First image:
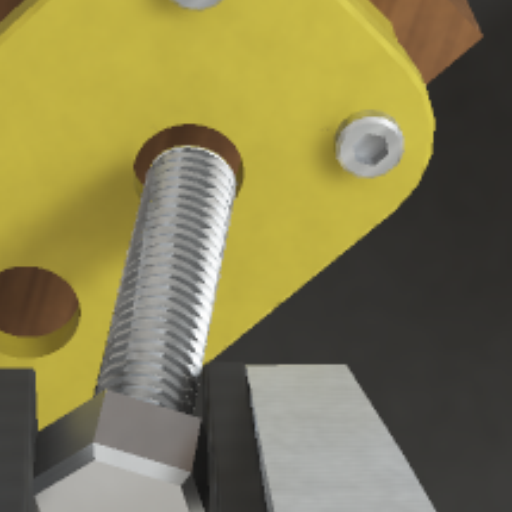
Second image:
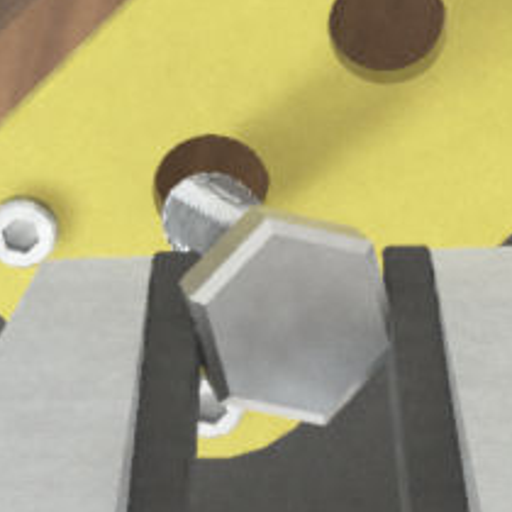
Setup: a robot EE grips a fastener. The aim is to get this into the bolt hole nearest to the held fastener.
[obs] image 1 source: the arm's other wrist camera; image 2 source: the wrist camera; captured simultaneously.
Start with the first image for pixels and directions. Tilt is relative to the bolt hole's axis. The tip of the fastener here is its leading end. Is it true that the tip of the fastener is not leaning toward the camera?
No
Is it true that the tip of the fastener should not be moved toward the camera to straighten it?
Yes
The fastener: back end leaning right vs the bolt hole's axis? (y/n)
no
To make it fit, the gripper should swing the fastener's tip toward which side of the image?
Left
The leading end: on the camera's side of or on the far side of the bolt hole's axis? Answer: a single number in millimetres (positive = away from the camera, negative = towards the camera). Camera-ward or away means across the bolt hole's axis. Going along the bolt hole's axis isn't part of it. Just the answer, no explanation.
-0.9
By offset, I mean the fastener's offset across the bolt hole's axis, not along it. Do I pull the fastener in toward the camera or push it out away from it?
Push it out away from the camera, 0.9 mm.
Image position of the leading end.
(192, 179)
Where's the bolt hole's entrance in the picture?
(188, 174)
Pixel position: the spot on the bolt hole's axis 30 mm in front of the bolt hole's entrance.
(212, 429)
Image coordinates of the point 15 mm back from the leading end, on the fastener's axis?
(158, 332)
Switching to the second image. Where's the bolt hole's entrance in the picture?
(211, 190)
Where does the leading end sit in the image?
(208, 218)
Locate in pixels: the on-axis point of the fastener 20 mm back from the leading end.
(263, 283)
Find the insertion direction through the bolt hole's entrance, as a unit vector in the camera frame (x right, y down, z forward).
[-0.03, -0.30, 0.95]
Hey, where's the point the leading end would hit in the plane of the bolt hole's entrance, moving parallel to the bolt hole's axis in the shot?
(209, 203)
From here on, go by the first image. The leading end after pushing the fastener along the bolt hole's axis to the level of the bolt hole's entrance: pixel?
(190, 162)
